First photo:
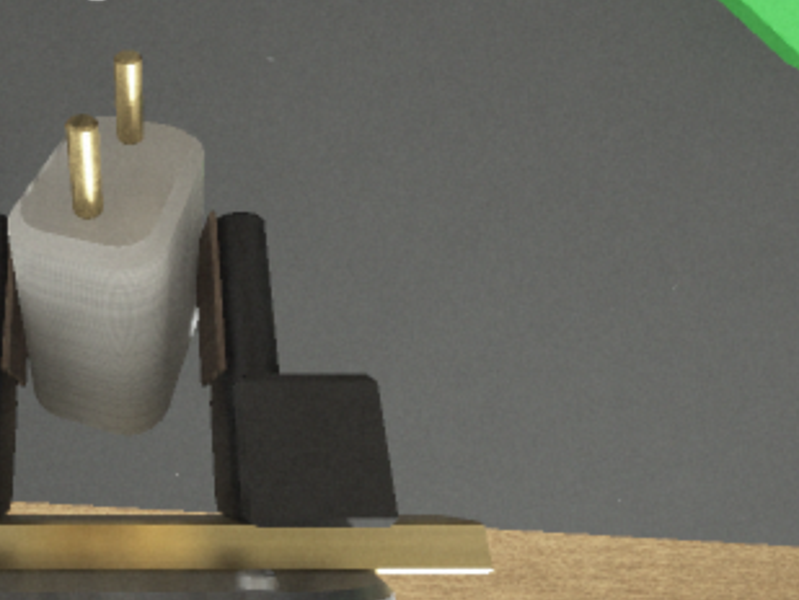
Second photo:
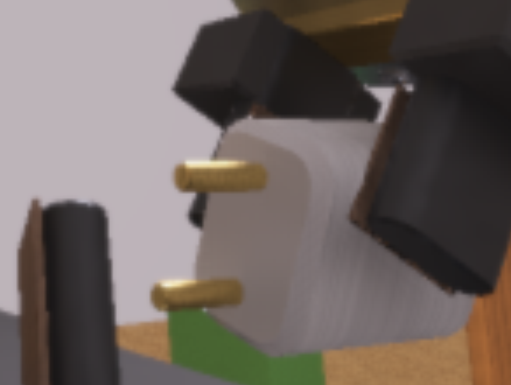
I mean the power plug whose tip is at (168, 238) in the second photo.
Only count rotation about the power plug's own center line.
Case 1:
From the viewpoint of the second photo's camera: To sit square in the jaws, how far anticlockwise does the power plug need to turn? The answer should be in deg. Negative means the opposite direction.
20

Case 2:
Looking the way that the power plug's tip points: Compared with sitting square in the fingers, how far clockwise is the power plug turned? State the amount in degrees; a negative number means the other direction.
-20
